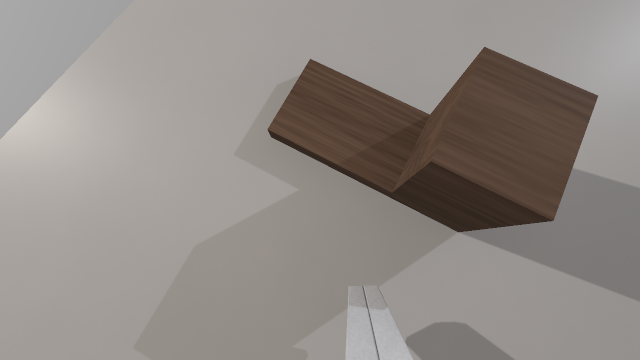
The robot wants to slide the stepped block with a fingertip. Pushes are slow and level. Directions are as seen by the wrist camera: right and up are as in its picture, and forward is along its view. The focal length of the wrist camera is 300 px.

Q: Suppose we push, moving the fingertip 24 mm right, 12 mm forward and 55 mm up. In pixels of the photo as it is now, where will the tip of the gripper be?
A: [415, 156]

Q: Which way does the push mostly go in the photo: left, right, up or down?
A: up

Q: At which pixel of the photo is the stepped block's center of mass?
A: [435, 148]

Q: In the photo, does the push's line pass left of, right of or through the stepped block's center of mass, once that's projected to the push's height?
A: Left of it

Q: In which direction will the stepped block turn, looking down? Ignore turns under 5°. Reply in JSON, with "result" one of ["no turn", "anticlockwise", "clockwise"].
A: {"result": "clockwise"}
